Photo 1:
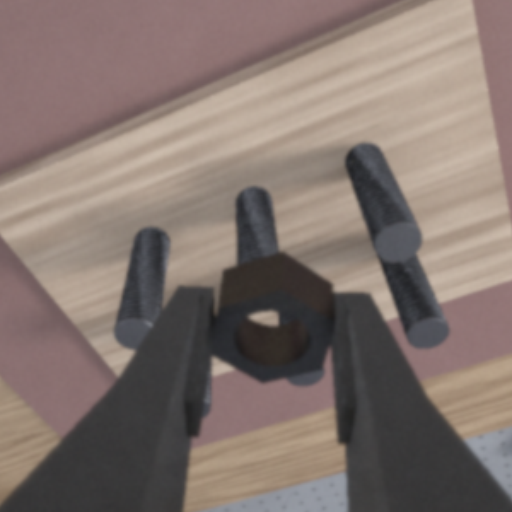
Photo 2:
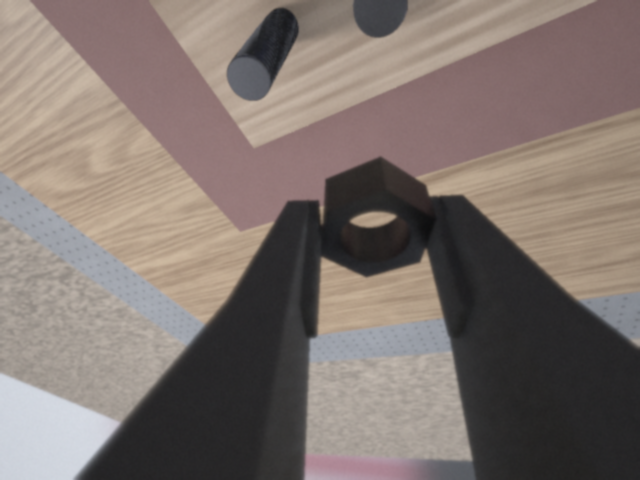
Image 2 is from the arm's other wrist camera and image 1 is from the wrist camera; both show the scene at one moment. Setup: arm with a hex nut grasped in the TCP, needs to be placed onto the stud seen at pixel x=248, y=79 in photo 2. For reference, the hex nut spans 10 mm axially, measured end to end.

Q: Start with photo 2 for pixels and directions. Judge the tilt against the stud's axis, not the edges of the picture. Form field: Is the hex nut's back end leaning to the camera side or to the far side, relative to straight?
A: The back end leans 4° to the camera side.
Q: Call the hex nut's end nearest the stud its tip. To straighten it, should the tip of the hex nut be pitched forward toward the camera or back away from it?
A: The tip should be pitched forward toward the camera.
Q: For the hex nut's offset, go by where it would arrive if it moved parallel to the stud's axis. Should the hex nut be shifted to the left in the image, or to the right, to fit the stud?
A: It should be shifted to the left.
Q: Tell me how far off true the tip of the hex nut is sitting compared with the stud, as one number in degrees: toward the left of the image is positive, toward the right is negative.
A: 4°
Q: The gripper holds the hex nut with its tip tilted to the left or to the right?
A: The tip is tilted to the left.
